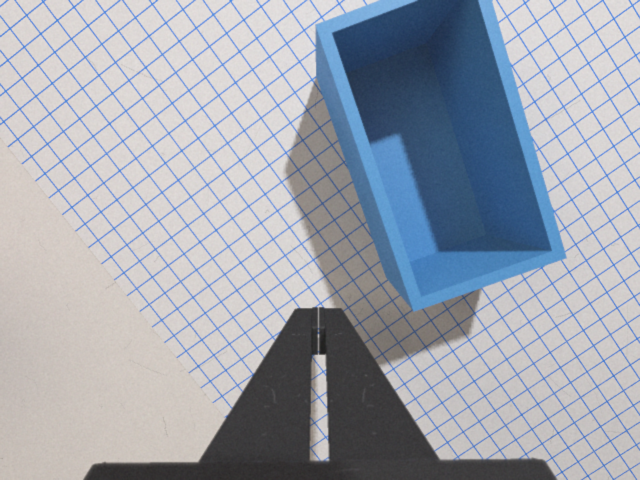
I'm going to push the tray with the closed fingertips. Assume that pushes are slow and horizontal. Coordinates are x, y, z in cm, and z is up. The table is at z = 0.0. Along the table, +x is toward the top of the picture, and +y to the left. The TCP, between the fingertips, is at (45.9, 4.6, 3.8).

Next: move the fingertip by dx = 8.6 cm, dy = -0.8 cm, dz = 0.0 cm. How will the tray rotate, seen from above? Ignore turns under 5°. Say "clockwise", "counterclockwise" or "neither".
clockwise

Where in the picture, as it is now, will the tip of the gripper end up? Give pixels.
(341, 88)

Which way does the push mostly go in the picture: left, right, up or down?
up

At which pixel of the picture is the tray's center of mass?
(420, 154)

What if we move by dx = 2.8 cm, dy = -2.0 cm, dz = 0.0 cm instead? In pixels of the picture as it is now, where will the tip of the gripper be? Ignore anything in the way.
(370, 248)
